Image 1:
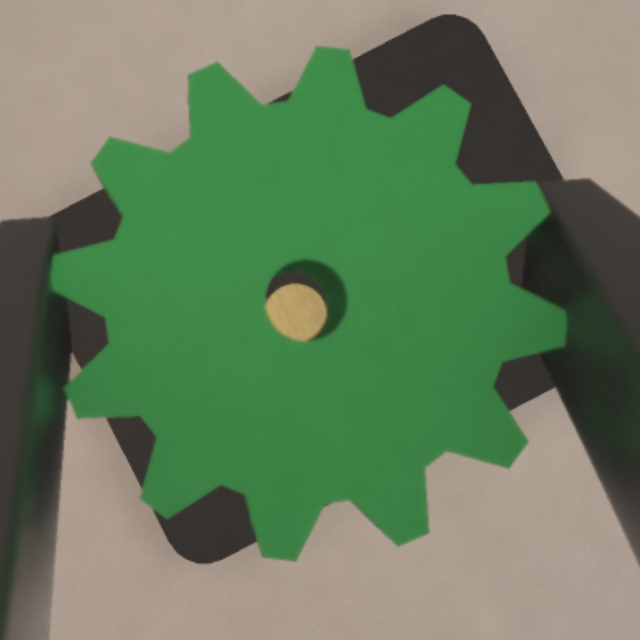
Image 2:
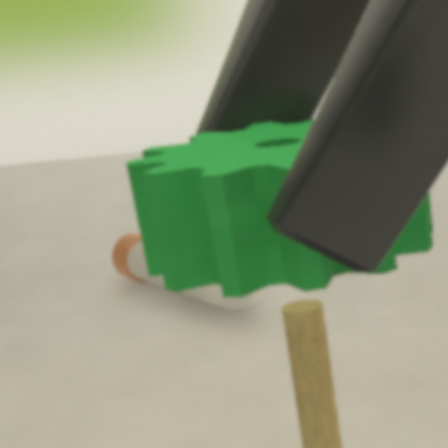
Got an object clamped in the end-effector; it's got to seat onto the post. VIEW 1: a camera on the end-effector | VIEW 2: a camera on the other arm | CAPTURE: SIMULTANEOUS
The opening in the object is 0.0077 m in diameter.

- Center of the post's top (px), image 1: x=295, y=315
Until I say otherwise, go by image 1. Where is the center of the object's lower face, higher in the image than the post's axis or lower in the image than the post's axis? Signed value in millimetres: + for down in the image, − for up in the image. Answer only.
-0.4
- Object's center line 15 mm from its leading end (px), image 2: x=280, y=162
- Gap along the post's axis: 10.2 mm
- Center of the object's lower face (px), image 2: x=293, y=251
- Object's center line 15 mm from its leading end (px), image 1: x=303, y=301
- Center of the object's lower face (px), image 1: x=291, y=308
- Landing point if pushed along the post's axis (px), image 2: x=301, y=308
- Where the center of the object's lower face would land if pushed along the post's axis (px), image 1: x=284, y=311
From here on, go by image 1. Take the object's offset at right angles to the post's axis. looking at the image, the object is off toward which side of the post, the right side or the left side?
the left side
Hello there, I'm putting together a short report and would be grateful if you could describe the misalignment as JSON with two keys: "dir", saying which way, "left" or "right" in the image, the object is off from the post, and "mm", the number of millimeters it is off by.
{"dir": "left", "mm": 1.2}
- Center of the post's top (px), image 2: x=302, y=306
